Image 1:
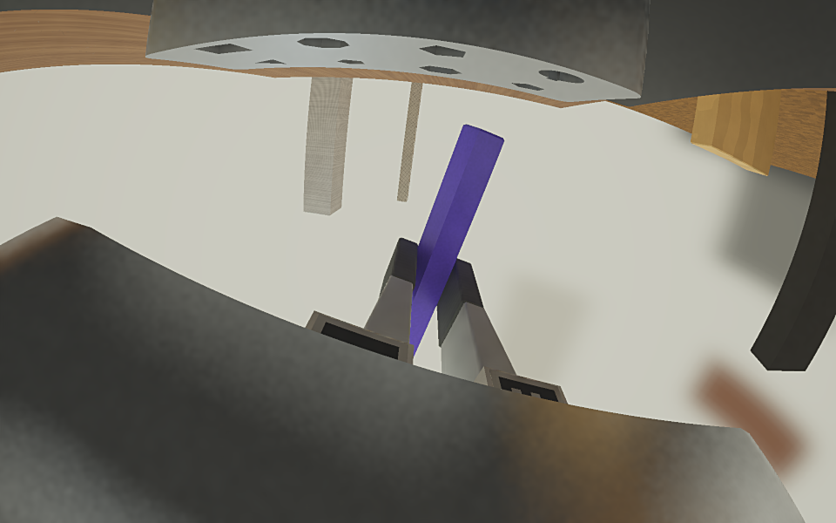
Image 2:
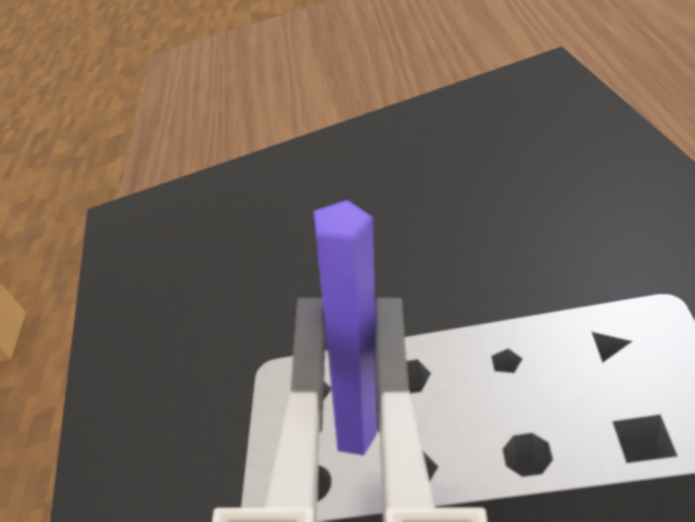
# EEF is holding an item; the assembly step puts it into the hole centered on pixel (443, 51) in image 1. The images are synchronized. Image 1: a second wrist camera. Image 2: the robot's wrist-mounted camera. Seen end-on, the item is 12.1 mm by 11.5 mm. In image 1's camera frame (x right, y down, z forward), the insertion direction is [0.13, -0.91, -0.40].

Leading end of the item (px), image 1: (486, 131)
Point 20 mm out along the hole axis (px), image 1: (433, 123)
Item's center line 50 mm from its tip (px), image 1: (424, 288)
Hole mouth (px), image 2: (416, 469)
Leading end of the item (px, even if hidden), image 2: (354, 438)
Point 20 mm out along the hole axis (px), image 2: (404, 433)
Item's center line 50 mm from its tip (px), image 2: (347, 321)
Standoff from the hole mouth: 19.9 mm
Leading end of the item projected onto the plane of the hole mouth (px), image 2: (370, 473)
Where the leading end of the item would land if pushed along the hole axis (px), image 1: (496, 61)

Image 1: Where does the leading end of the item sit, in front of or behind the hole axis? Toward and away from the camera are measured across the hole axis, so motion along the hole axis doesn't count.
Behind

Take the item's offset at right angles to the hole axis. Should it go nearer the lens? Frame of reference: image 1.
Yes

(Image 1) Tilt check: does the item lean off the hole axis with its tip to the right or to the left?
Right

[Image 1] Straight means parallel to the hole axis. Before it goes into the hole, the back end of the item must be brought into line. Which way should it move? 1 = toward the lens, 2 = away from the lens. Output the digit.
2

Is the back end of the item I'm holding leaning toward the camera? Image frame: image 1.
Yes.
